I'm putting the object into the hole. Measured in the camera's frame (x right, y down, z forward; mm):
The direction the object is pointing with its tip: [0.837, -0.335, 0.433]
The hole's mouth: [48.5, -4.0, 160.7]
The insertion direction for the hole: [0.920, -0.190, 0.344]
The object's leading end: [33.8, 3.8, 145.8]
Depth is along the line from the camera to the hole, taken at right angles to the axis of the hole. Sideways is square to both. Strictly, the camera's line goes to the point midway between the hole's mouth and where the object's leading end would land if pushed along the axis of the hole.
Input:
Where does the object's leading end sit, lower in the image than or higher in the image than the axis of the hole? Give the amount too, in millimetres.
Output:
lower, 5.2 mm
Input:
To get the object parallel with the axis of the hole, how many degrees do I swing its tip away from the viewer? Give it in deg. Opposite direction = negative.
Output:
-5
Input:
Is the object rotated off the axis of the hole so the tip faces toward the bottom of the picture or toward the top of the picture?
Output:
up
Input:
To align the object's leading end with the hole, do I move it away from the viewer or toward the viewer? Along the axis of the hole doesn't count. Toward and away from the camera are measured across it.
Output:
away
